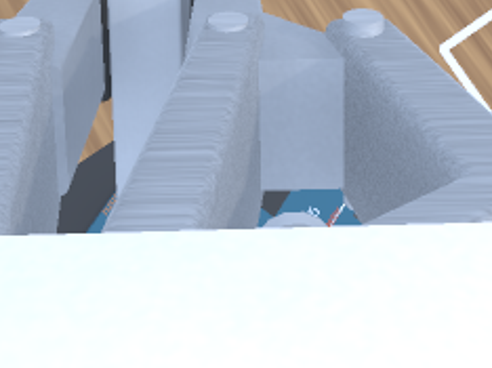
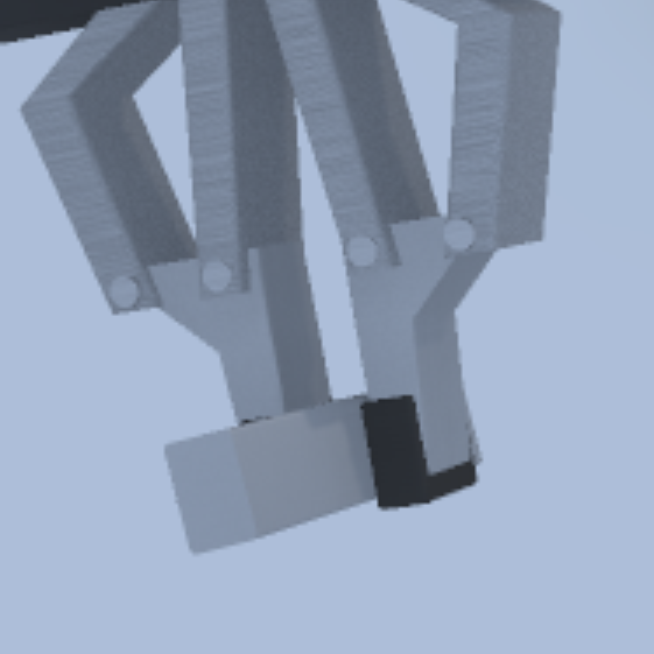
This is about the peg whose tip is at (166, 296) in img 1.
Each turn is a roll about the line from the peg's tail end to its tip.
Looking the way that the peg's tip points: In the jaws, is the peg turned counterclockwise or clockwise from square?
Clockwise
